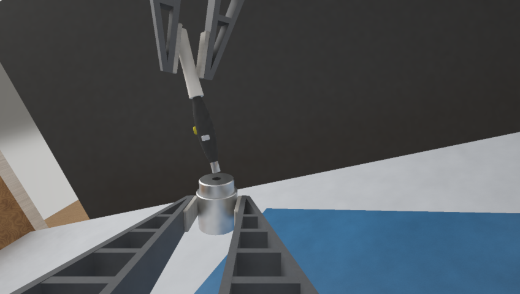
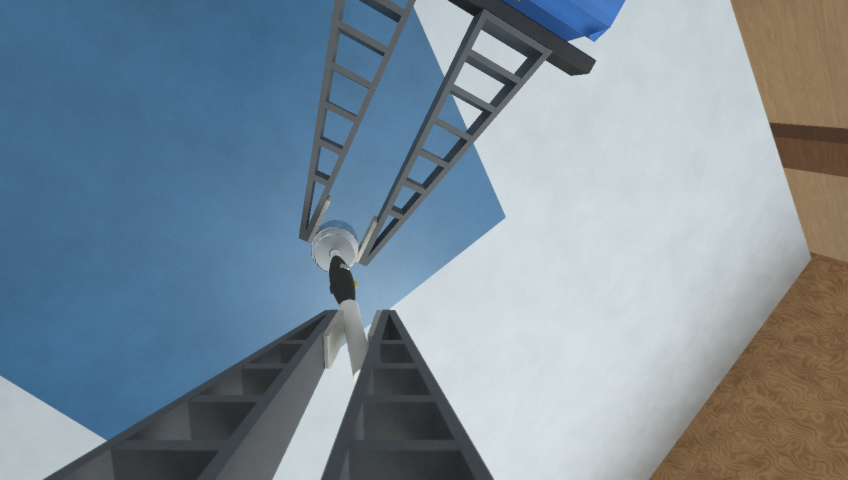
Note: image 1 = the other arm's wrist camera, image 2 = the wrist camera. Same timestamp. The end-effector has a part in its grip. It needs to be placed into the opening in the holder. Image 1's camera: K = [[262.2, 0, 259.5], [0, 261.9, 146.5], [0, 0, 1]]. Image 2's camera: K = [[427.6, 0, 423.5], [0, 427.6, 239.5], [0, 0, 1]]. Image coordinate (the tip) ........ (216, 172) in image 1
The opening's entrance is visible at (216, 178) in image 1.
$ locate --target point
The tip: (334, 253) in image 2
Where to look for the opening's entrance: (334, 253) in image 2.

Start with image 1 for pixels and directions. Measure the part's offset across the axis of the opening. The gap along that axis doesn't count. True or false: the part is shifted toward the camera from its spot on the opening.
True
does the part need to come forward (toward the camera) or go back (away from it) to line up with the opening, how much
back, 1 mm
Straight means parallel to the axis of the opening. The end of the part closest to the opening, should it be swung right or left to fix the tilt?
It should be swung left.
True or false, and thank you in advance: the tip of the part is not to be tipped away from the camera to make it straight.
False
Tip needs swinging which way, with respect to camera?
Away from the camera.
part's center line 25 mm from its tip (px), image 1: (202, 119)
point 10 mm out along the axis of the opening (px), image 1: (215, 158)
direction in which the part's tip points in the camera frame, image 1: [0.25, 0.97, 0.06]
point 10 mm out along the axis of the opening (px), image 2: (333, 260)
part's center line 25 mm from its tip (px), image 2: (343, 289)
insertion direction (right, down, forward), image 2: [-0.17, -0.21, 0.96]
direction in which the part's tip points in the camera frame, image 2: [-0.30, -0.47, 0.83]
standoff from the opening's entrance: 4 mm
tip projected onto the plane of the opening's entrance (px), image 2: (334, 250)
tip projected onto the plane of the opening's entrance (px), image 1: (216, 179)
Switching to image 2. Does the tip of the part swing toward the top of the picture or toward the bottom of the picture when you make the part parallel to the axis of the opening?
down
